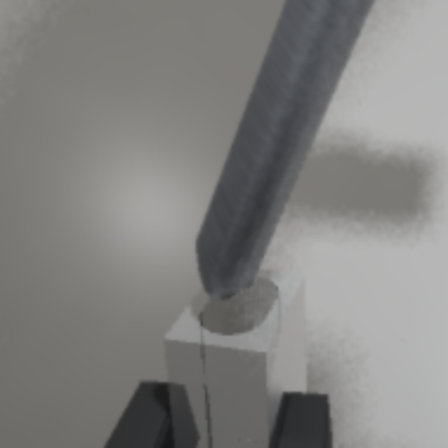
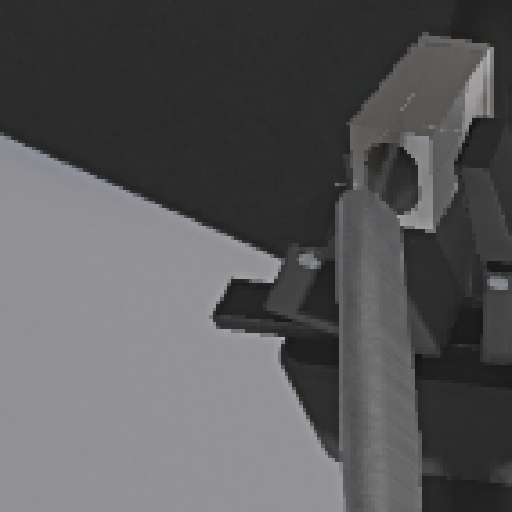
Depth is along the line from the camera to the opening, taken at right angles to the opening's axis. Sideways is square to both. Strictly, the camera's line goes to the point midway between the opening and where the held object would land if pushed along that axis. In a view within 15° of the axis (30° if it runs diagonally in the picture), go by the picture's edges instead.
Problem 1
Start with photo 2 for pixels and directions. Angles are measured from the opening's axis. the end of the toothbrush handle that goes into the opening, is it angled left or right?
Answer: left
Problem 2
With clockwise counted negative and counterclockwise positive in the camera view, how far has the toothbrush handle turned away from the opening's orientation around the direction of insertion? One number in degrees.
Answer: +38°
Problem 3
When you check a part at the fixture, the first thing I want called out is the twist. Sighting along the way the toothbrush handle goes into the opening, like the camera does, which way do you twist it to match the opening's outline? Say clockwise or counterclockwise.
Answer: clockwise
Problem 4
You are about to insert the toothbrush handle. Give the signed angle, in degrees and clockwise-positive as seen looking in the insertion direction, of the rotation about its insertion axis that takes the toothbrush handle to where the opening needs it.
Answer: +38°
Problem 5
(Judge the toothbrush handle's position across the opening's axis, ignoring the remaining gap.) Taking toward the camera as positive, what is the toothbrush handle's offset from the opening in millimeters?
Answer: -3 mm
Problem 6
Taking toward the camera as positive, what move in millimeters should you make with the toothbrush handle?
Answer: 3 mm
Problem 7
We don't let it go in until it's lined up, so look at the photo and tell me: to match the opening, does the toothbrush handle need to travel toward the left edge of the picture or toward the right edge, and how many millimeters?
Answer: Toward the right edge, 1 mm
